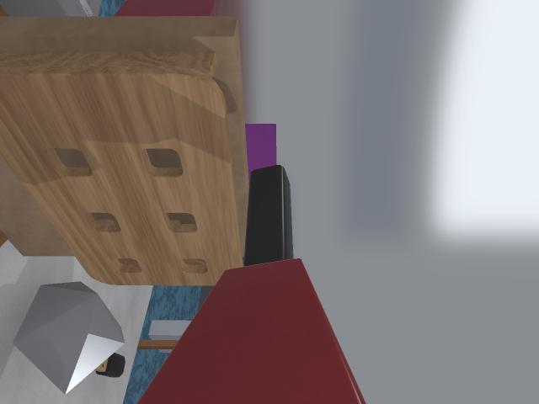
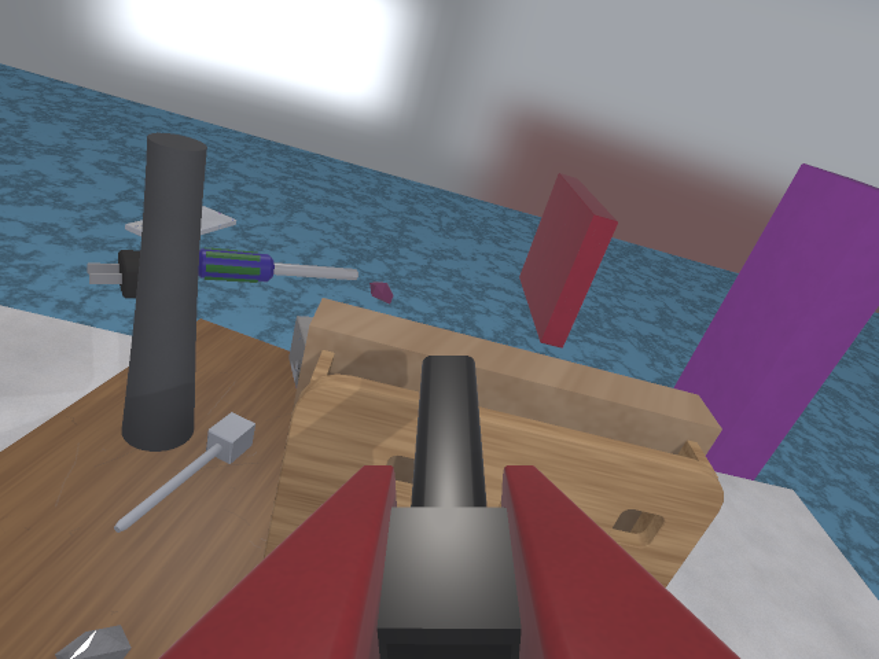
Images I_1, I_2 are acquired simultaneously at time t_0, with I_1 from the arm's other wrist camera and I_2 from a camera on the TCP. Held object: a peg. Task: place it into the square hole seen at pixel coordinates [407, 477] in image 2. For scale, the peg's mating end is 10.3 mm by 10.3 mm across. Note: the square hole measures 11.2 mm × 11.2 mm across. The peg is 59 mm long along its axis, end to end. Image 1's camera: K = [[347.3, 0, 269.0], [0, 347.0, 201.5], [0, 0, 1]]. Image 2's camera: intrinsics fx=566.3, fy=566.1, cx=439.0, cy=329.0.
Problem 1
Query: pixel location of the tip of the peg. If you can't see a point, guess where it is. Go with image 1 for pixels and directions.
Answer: (270, 180)

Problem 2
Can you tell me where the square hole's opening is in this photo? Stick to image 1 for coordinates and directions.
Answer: (162, 163)

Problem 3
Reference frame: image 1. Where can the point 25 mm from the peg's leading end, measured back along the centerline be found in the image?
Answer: (269, 249)

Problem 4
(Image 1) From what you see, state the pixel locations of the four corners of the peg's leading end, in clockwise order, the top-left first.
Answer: (248, 171), (282, 163), (291, 188), (259, 195)

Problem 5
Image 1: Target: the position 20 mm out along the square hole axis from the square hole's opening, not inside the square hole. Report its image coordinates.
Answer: (146, 212)

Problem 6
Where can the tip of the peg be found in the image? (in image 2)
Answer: (448, 378)

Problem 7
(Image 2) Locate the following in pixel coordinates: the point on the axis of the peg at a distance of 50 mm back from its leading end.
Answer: (449, 607)

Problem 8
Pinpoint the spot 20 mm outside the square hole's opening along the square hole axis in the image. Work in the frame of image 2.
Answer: (401, 546)

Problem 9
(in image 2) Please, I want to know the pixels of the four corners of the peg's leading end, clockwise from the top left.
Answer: (421, 355), (475, 355), (474, 399), (423, 399)

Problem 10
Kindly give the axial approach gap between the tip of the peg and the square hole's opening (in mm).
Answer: 7.1 mm

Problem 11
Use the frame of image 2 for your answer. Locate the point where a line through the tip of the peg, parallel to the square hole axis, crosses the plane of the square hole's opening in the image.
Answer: (448, 359)

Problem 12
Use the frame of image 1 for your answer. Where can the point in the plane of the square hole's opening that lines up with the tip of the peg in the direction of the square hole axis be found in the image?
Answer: (270, 164)

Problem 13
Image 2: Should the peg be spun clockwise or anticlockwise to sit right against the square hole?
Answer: clockwise

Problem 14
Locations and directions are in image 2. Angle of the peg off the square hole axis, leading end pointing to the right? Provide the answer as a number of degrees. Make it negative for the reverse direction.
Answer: 0

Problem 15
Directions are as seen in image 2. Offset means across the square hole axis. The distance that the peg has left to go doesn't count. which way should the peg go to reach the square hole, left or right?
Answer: left

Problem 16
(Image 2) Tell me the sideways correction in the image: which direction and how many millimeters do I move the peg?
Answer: Left, 7.5 mm

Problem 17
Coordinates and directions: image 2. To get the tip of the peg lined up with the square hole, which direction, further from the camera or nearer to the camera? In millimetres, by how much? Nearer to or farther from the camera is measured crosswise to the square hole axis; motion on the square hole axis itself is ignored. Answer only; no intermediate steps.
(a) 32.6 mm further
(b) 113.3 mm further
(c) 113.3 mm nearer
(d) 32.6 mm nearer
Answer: a
